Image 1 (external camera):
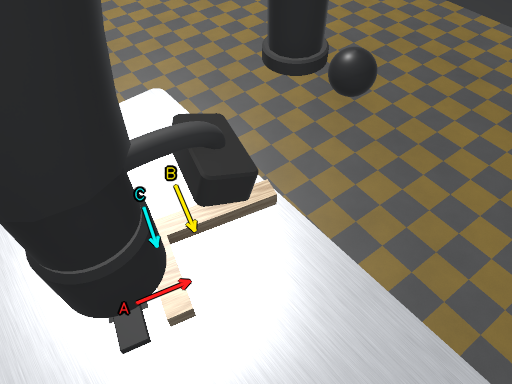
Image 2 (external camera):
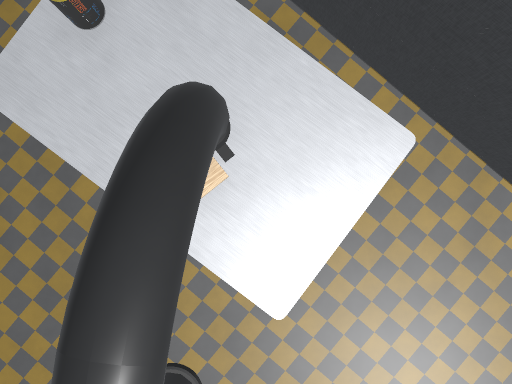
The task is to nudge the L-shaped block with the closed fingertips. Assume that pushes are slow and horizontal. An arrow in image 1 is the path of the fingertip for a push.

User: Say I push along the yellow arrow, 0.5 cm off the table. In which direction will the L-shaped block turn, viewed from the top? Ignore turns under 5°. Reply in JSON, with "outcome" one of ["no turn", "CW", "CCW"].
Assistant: {"outcome": "no turn"}
